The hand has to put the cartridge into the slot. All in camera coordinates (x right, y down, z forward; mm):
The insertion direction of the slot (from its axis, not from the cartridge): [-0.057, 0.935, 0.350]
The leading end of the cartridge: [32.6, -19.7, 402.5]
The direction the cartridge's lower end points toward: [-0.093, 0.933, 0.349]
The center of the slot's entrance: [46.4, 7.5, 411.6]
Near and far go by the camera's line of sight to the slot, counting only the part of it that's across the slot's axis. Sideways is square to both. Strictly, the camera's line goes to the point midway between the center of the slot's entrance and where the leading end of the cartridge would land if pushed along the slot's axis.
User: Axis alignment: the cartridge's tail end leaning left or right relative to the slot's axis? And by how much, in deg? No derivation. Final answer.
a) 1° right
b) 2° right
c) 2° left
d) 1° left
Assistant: b

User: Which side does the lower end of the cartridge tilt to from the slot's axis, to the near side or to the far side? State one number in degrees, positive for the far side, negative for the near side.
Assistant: 0

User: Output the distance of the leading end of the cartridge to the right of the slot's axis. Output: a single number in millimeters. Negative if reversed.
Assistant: -15.4
